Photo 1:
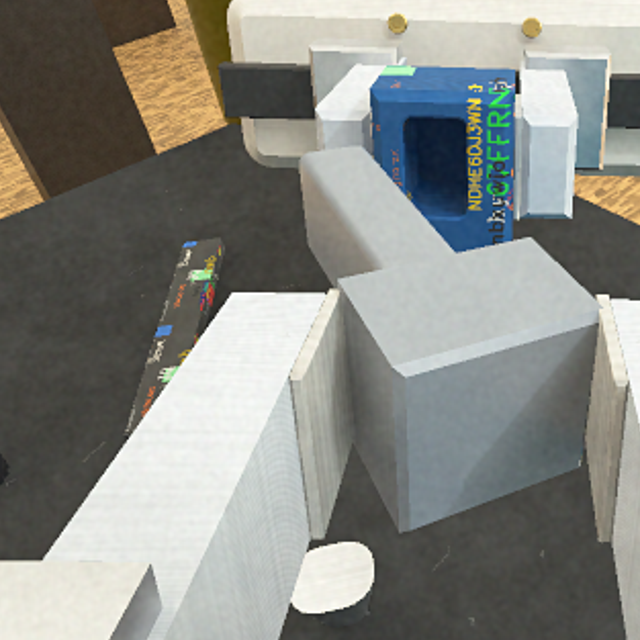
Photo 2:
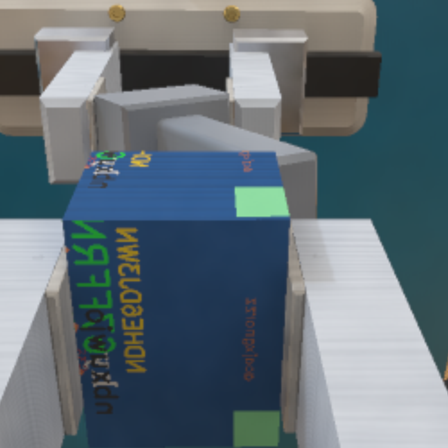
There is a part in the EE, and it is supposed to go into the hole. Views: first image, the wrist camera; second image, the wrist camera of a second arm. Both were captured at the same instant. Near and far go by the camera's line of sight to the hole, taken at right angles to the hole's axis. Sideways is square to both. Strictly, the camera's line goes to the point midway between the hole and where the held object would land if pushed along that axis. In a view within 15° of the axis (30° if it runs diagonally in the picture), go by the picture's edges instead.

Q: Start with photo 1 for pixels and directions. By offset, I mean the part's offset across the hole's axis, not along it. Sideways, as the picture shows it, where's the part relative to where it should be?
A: Too far left
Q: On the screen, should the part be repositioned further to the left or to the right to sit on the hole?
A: It should be repositioned further to the right.
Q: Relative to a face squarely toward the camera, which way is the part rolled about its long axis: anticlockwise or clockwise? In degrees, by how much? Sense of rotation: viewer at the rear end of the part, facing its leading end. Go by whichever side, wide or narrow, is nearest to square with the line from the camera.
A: 28° clockwise
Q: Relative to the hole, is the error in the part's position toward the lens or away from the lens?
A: Away from the lens
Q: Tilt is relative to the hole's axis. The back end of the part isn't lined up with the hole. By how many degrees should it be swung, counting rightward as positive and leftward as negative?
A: -29°
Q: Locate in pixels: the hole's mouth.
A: [435, 169]
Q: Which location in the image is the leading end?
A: [334, 196]
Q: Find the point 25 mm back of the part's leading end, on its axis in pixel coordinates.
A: [388, 269]
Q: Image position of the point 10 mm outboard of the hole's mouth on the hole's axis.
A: [430, 187]
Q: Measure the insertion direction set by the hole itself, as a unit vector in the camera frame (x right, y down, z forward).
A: [-0.02, -0.47, 0.88]
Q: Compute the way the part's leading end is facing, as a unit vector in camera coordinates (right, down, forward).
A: [-0.48, -0.54, 0.69]
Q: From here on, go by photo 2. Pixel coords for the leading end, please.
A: [293, 209]
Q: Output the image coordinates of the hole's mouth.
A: [195, 232]
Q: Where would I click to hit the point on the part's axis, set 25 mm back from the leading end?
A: [221, 176]
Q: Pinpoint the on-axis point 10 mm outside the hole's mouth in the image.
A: [196, 204]
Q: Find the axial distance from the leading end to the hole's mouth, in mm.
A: 11.4
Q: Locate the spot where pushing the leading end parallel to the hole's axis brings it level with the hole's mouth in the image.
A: [301, 241]
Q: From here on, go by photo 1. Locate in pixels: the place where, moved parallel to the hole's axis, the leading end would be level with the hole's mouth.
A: [347, 175]
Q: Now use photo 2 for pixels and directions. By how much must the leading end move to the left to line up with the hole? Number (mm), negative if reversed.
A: 15.8
